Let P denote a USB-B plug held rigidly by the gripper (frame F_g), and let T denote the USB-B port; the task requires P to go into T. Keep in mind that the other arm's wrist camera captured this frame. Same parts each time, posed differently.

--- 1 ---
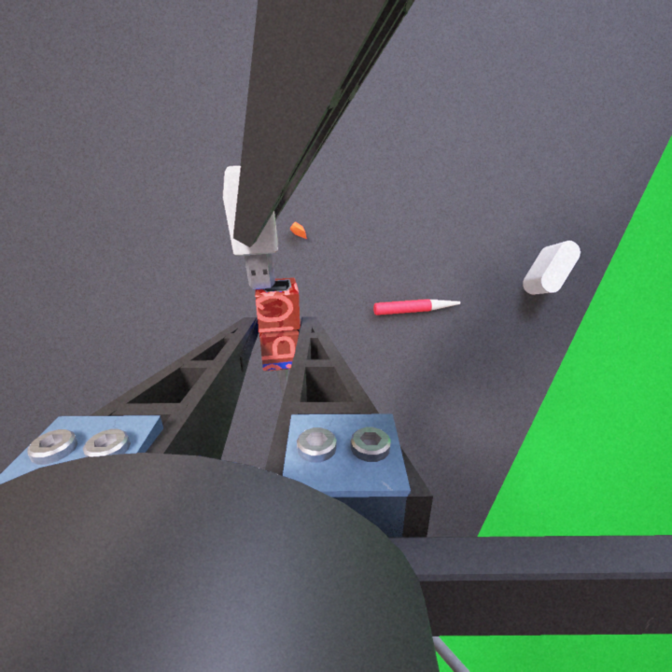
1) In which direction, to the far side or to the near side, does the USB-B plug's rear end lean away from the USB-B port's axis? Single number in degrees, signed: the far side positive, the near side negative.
-3
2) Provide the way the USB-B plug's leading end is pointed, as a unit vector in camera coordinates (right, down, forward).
[0.03, 0.82, 0.57]

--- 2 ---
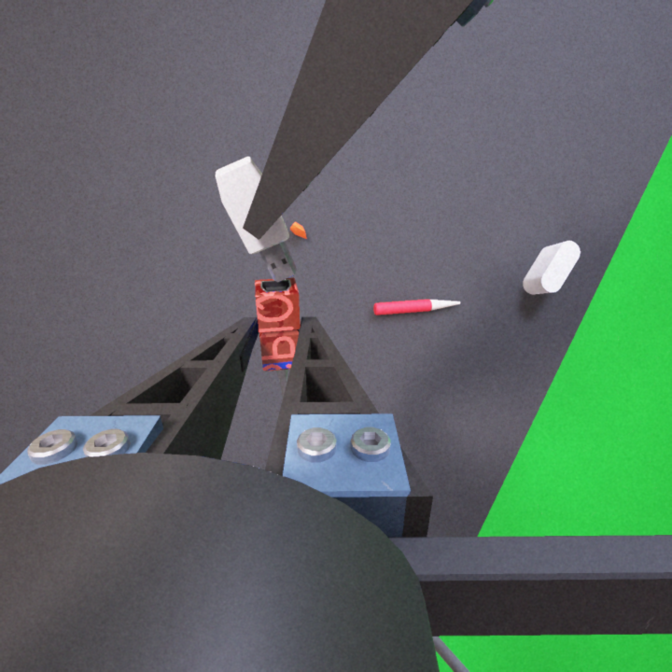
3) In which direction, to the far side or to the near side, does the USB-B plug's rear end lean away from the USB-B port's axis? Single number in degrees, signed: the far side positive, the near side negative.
-5
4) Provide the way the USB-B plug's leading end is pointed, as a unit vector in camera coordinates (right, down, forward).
[0.33, 0.73, 0.60]

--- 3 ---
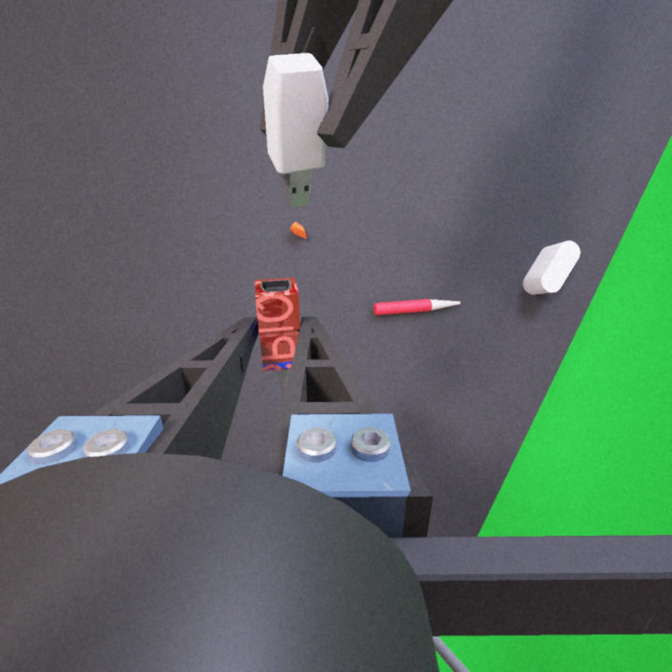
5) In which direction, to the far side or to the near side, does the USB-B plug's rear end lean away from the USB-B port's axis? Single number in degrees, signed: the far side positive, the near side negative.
-25
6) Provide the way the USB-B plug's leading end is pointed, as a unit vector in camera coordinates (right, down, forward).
[-0.07, 0.56, 0.83]

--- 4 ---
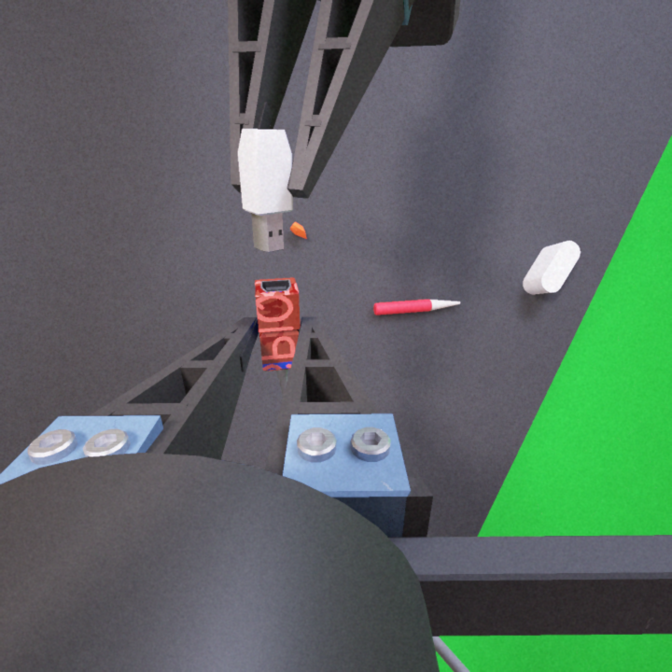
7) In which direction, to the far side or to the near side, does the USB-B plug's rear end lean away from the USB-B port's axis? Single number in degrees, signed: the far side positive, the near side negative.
2
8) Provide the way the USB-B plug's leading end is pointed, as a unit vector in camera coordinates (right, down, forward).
[-0.02, 0.87, 0.49]

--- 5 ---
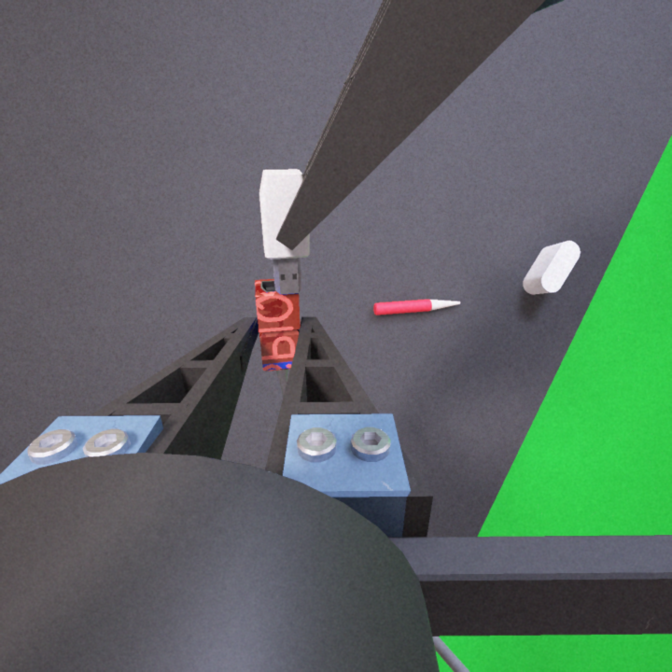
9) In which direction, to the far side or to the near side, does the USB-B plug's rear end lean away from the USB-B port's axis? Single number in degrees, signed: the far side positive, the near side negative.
0
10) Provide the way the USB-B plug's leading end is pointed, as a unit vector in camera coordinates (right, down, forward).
[-0.01, 0.85, 0.52]

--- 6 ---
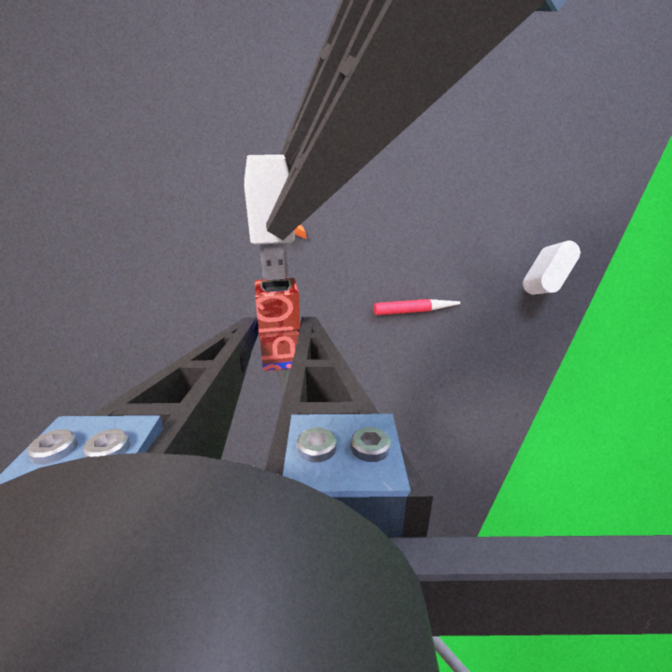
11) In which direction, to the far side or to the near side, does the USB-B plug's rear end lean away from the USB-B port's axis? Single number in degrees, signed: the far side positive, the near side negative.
0
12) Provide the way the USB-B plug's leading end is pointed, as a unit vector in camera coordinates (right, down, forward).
[0.00, 0.85, 0.52]

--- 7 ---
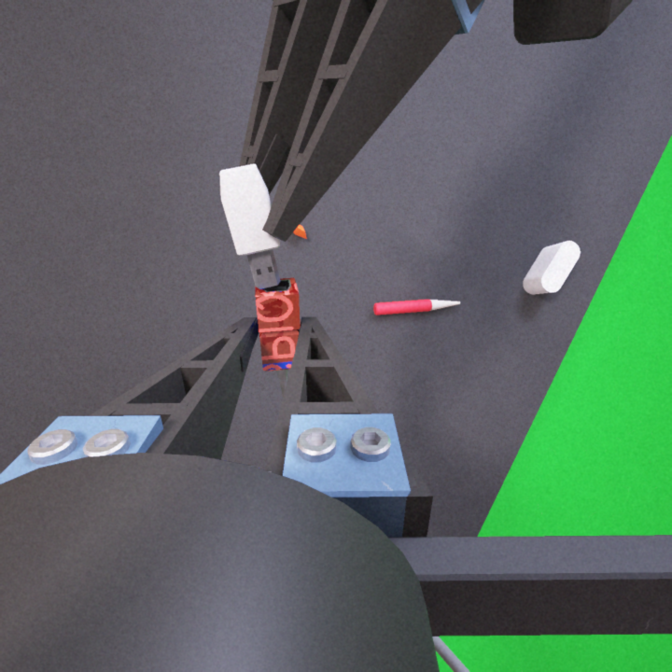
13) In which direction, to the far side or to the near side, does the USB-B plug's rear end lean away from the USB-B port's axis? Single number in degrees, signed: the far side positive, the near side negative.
2
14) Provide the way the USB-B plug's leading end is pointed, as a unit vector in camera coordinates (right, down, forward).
[0.15, 0.85, 0.51]

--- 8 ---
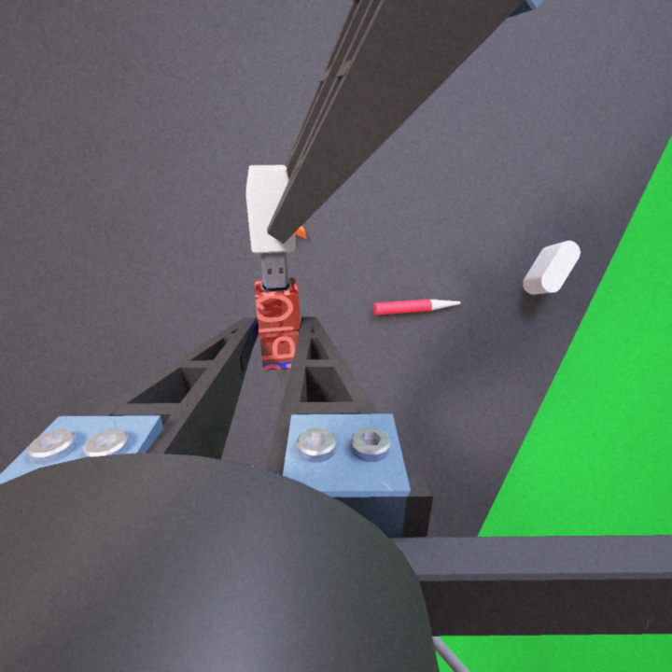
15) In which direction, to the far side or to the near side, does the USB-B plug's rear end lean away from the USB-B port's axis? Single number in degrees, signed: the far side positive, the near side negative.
0
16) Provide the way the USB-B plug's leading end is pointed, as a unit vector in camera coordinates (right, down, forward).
[-0.01, 0.85, 0.52]
